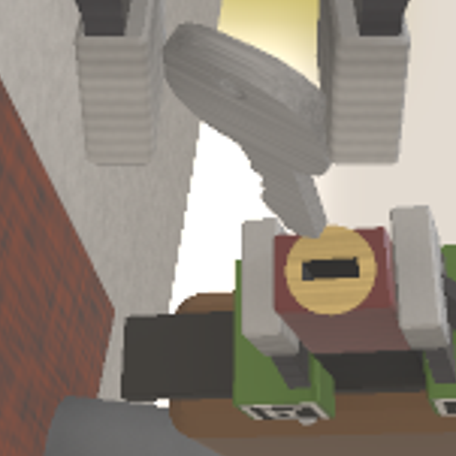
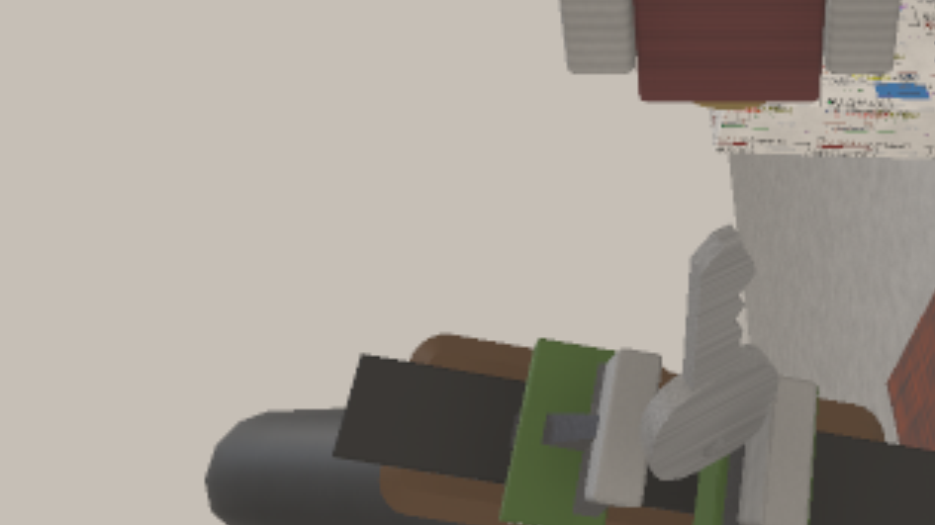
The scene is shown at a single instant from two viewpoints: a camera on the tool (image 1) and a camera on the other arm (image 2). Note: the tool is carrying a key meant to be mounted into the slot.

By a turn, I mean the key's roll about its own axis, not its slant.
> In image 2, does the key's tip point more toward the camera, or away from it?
Toward
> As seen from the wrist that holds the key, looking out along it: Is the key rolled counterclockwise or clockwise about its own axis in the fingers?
Clockwise
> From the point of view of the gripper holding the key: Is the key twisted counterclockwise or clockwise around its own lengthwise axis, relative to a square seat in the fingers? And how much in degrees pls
32° clockwise
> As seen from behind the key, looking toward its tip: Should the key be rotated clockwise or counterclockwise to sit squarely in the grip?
Counterclockwise
